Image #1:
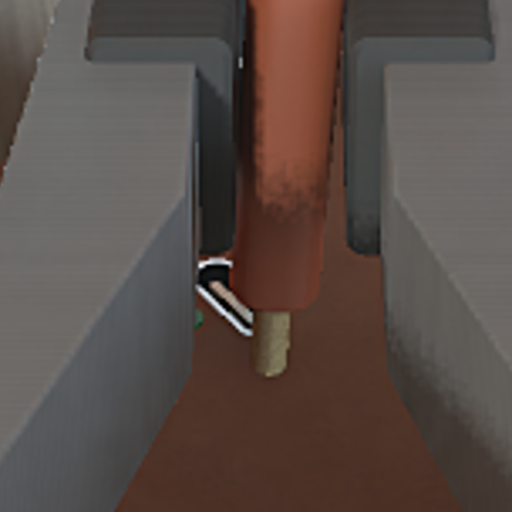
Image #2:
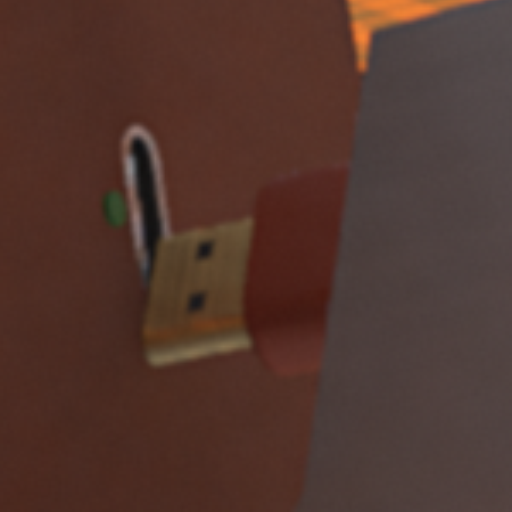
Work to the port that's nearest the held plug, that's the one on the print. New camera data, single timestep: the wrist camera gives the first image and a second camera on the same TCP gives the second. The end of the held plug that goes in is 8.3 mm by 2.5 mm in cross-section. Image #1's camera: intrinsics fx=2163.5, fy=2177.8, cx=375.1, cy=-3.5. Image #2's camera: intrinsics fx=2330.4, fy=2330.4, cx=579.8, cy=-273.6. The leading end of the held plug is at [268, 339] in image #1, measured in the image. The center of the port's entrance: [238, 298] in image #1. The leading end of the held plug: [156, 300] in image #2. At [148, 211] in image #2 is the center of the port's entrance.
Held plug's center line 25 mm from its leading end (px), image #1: [290, 48]
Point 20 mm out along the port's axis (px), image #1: [240, 75]
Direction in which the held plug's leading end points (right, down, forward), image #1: [-0.08, 0.85, 0.52]
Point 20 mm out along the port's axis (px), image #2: [464, 134]
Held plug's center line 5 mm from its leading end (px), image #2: [236, 283]
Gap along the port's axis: 0.2 mm
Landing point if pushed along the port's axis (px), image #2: [152, 301]
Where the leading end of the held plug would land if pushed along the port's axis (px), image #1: [268, 341]
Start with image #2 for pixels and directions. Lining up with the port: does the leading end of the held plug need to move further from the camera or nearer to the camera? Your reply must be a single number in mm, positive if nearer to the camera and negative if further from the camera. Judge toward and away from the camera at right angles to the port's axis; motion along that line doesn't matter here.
-1.6
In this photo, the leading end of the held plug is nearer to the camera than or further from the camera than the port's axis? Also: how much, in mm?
Nearer, 1.6 mm
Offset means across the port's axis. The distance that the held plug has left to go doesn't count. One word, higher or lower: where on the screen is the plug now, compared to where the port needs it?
lower
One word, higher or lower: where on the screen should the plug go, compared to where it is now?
higher
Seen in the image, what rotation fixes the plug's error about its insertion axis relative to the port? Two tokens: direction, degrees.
anticlockwise 37
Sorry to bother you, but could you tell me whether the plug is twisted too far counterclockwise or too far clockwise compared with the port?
Clockwise
